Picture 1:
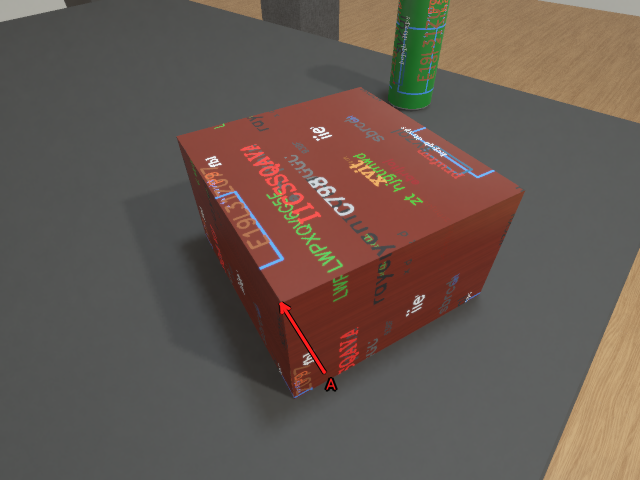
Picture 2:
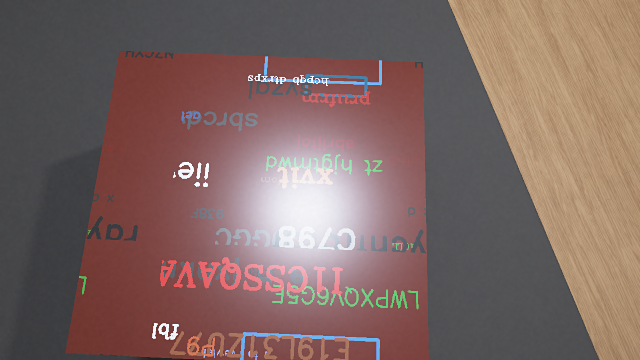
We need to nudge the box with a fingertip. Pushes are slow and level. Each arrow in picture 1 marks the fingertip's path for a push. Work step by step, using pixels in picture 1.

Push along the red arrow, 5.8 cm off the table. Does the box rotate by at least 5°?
Center of mass: (332, 218)
Path: (324, 372) to (281, 303)
Looking along the push, its line passes 6.6 cm left of the center of mass.
Pushing on the left turns it clockwise.
Answer: Yes
